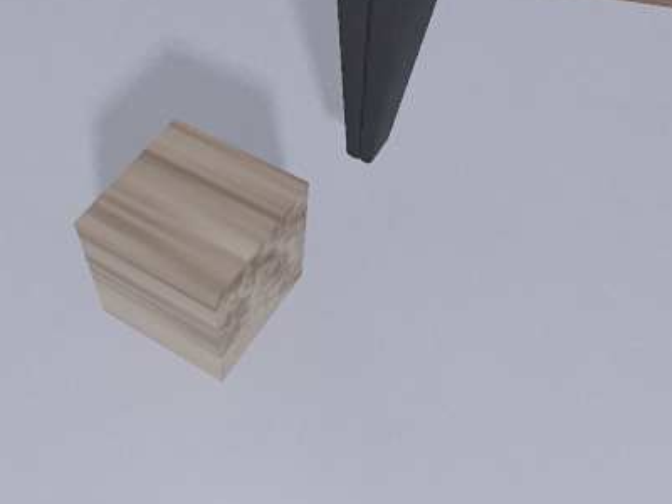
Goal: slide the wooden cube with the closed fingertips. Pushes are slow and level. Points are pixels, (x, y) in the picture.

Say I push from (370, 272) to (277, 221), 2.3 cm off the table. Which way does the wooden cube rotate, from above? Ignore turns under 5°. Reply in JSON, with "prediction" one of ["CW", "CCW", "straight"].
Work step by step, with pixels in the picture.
In the picture, it goes mostly left.
The center of mass is at (198, 251). Projected to the push's height, it's at (197, 240).
The push's line passes above the center of mass.
Pushing left, above the center of mass, turns it counterclockwise.
Answer: {"prediction": "CCW"}
